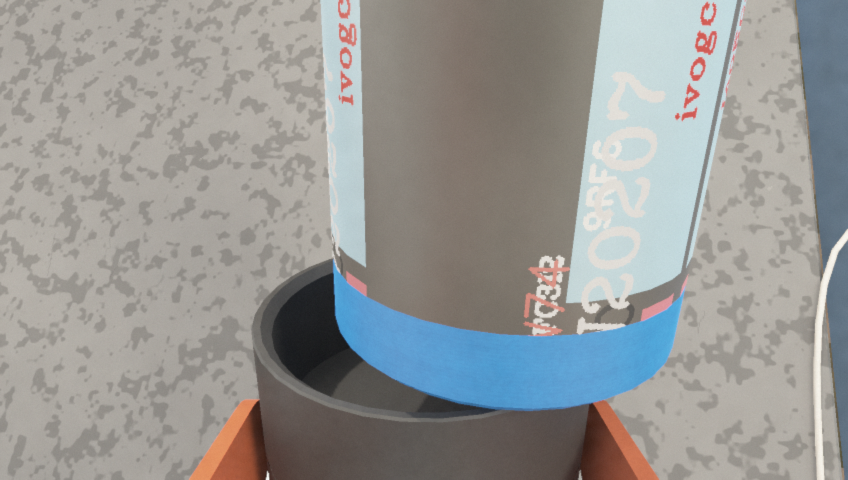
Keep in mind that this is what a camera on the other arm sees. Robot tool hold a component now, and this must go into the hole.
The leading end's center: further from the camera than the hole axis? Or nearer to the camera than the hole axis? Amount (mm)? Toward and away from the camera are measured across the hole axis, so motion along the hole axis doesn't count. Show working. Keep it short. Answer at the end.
Leading end at [498, 312], hole at [425, 307]
Gap along the axis ≈ 4.5 mm
Pushed straight in, it lands at [496, 332]
Its miss has a component of 21.4 px nearer to the camera
Scale that way ≈ 2.48 px/mm
Offset = 21.4 / 2.48 = 8.6 mm
Final answer: Nearer, 8.6 mm

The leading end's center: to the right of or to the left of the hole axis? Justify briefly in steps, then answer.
Leading end at [498, 312], hole at [425, 307]
Gap along the axis ≈ 4.5 mm
Pushed straight in, it lands at [496, 332]
Its miss has a component of 72.5 px to the right
Scale that way ≈ 4.96 px/mm
Offset = 72.5 / 4.96 = 14.6 mm
Final answer: Right

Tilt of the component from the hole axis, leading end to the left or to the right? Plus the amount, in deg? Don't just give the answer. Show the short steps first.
Leading end at [498, 312]
50 mm back along its center line: [519, 33]
If it were straight, that would be at [516, 33]
The difference has a component of 2.9 px to the right
At about 6.38 px/mm, that's 2.9 / 6.38 = 0.5 mm
Its back end leans asin(0.5 / 50) = 1° that way, so its leading end points to the left
Final answer: Left, 1°
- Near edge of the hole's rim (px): [410, 403]
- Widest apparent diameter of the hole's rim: 308 px
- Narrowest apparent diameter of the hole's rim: 153 px
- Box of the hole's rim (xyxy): [271, 250, 578, 403]
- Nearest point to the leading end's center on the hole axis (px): [425, 288]
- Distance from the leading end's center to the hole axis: 17.0 mm
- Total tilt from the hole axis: 1°
